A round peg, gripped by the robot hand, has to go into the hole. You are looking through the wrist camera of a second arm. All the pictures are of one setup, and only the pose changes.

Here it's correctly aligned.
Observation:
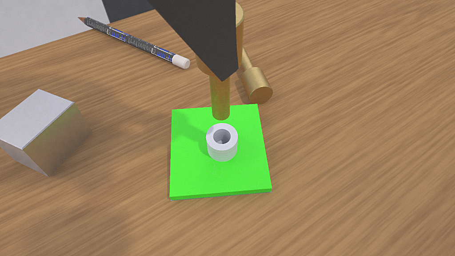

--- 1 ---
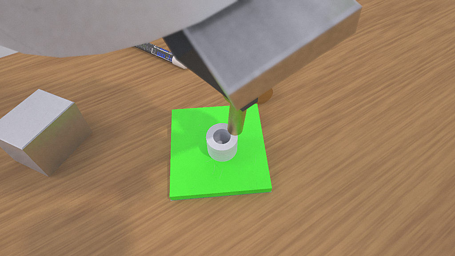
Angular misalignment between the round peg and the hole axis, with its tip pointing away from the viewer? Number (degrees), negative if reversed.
3

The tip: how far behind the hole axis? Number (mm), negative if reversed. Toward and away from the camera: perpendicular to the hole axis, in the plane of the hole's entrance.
5.3

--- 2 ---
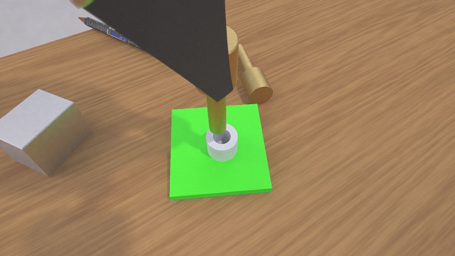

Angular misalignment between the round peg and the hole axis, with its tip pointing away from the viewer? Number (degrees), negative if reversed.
0

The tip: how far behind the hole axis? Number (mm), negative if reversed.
-3.1

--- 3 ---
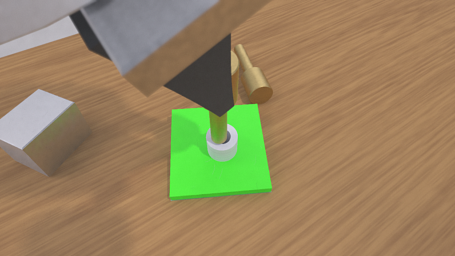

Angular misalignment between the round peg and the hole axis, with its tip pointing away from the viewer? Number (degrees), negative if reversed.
0

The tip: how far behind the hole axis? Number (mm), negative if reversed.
-1.8

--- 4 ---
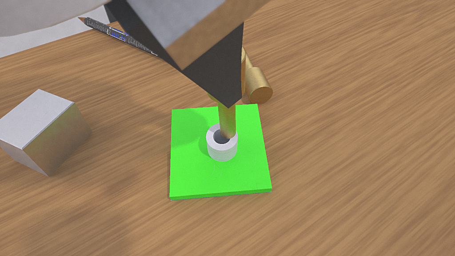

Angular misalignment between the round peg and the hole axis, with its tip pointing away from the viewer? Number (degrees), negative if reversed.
-3

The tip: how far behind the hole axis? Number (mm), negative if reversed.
2.6

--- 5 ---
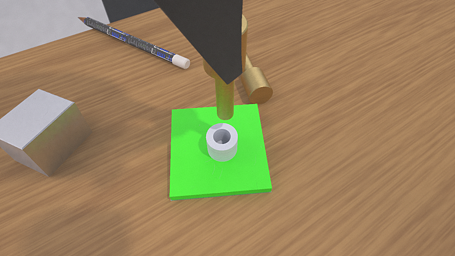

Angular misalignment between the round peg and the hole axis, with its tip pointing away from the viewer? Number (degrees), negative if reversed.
0

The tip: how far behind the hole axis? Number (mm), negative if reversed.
6.1

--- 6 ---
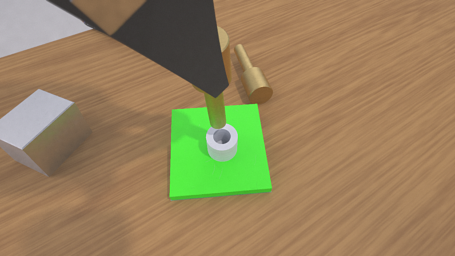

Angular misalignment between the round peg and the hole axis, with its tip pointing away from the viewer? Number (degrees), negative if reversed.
1

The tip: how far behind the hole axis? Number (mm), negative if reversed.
3.5

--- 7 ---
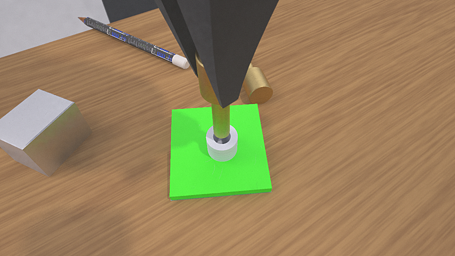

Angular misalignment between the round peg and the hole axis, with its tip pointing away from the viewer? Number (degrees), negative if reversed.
0

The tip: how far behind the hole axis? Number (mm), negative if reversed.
-0.1
